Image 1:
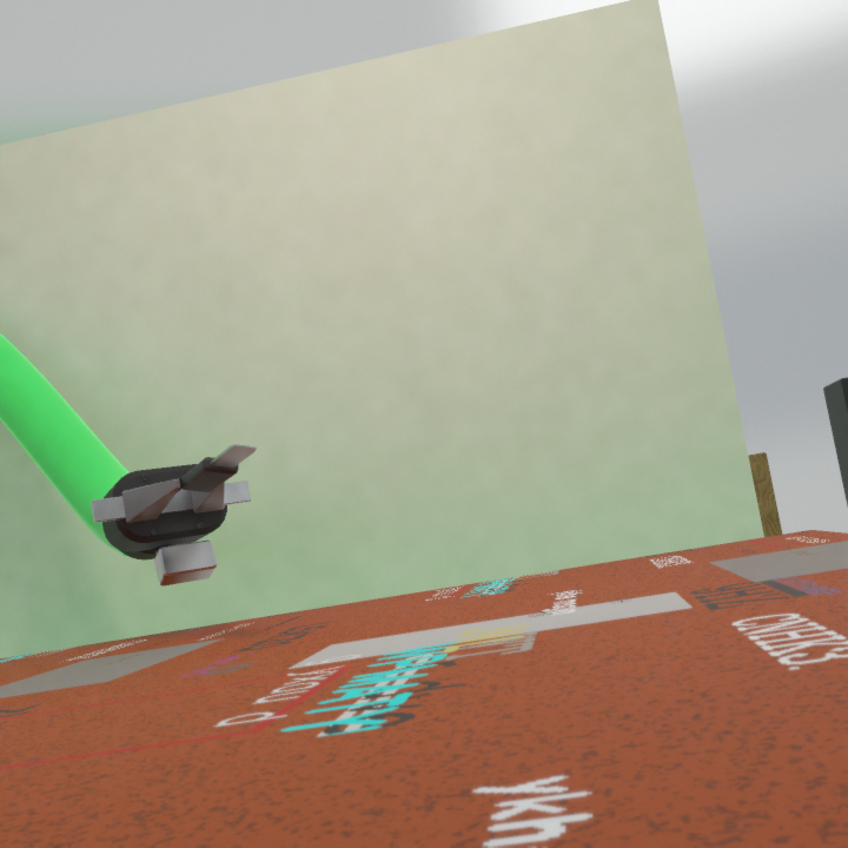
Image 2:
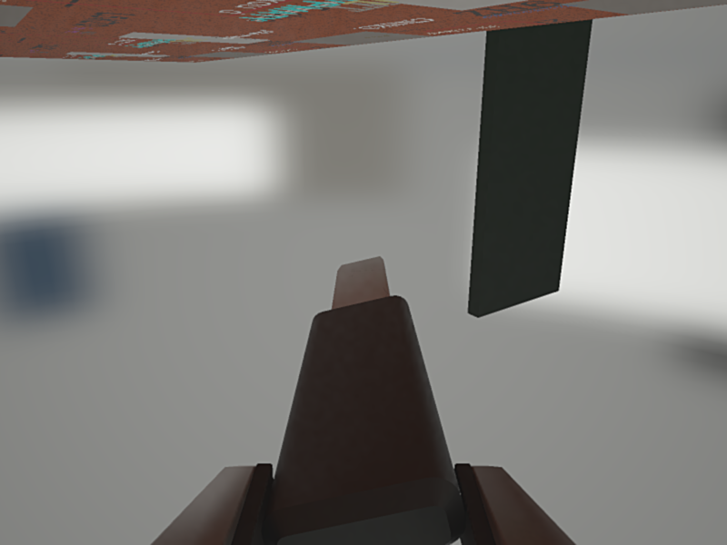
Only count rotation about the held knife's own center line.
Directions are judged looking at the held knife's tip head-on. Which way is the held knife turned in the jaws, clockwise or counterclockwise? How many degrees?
Clockwise, 13 deg
